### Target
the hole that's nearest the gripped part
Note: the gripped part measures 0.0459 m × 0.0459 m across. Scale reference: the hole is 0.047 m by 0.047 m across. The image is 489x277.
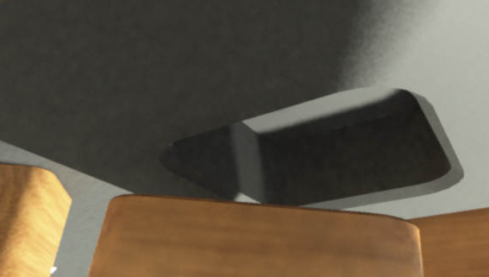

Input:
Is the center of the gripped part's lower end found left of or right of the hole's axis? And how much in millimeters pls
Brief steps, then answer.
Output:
Leading end at (263, 233), hole at (318, 172)
Gap along the axis ≈ 12.0 mm
Pushed straight in, it lands at (263, 170)
Its miss has a component of 54.2 px left
Scale that way ≈ 4.98 px/mm
Offset = 54.2 / 4.98 = 10.9 mm
=> Left, 10.9 mm
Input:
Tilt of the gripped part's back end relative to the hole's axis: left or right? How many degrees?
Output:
Left, 5 degrees
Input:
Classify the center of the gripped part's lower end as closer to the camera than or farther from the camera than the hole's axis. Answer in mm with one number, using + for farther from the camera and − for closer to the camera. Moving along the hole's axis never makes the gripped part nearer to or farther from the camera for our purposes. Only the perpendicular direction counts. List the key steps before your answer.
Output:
Leading end at (263, 233), hole at (318, 172)
Gap along the axis ≈ 12.0 mm
Pushed straight in, it lands at (263, 170)
Its miss has a component of 3.3 px closer to the camera
Scale that way ≈ 1.92 px/mm
Offset = 3.3 / 1.92 = 1.7 mm
=> -1.7
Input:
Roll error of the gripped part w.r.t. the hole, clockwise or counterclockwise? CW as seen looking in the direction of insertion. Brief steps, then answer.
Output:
Across its leading end, its midline runs from (143, 222) to (389, 244)
Matched to the hole, that would run from (172, 234) to (387, 231)
So it's rolled about 29° clockwise
=> Clockwise
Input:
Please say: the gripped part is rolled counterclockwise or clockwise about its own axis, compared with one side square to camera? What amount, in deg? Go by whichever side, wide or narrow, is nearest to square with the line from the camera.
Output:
Counterclockwise, 3 degrees
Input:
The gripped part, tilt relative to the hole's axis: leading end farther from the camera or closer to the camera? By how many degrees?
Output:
Closer, 4 degrees
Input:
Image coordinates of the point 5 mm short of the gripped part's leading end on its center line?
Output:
(261, 263)
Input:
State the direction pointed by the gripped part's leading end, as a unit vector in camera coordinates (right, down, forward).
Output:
[0.09, -0.85, 0.53]
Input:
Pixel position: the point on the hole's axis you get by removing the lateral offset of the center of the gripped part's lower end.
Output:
(323, 234)
